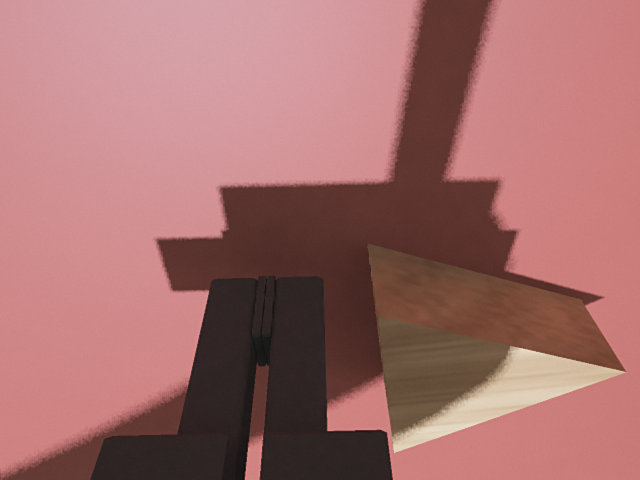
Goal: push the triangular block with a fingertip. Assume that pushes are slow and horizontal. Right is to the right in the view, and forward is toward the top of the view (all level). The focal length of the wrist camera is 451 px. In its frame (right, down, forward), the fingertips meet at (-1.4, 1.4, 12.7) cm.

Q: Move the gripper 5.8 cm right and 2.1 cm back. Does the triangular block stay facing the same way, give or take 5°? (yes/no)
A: no

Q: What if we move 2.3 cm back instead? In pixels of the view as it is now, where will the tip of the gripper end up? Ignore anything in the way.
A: (275, 342)

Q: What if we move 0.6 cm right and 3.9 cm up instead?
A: (283, 424)

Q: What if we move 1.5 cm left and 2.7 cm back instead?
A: (228, 351)
